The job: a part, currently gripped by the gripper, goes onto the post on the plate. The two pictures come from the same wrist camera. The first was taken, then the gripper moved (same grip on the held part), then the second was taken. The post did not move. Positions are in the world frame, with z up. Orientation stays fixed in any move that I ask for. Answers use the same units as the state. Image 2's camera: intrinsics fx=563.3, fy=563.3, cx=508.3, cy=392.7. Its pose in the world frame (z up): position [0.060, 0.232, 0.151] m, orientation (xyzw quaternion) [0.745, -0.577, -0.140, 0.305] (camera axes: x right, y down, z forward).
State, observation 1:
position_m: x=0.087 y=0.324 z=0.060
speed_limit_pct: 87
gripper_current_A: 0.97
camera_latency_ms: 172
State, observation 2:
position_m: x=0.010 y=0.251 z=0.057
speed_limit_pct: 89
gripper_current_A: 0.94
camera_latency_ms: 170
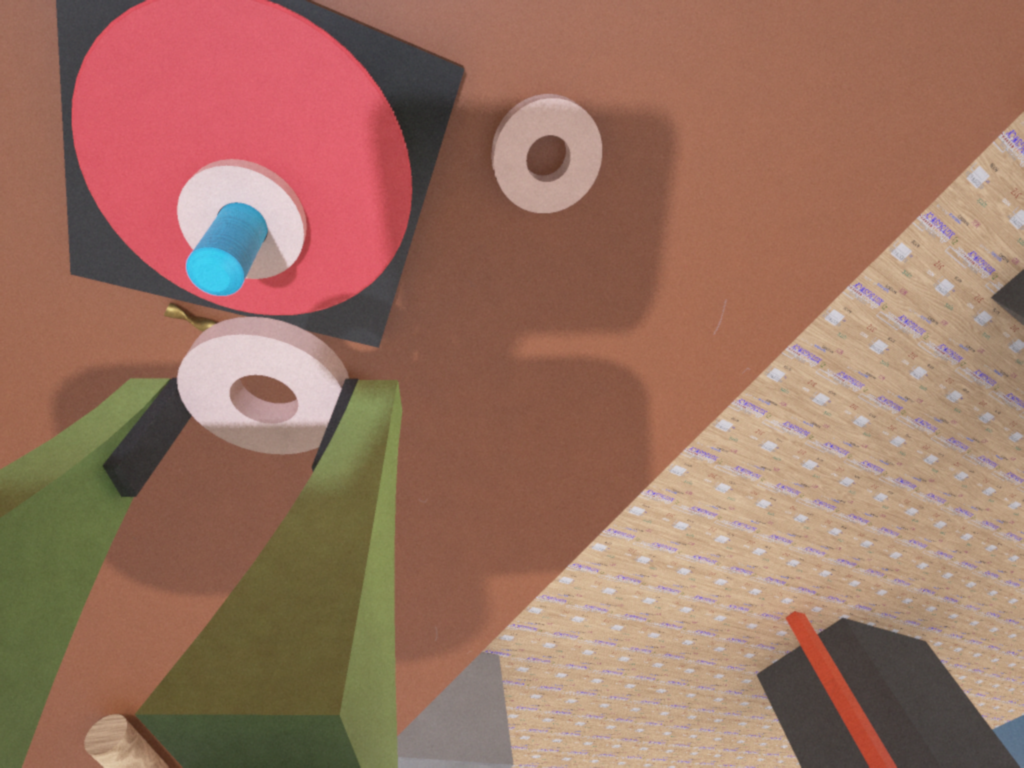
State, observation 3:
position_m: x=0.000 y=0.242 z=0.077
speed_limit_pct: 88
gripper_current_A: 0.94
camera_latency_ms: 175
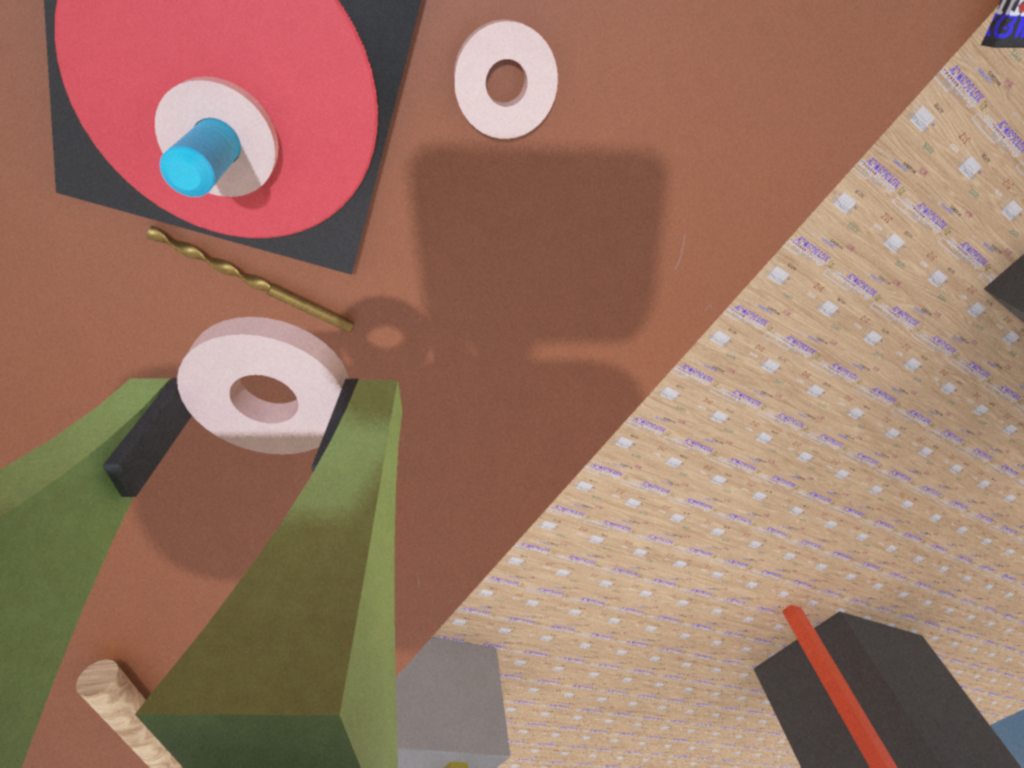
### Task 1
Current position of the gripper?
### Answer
x=0.000 y=0.242 z=0.077

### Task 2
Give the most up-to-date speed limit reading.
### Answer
88%

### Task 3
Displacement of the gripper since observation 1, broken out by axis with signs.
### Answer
x=-0.087 y=-0.082 z=0.017

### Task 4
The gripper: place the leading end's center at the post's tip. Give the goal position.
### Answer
x=0.013 y=0.265 z=0.036

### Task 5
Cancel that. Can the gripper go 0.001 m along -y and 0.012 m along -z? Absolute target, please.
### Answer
x=0.000 y=0.241 z=0.065
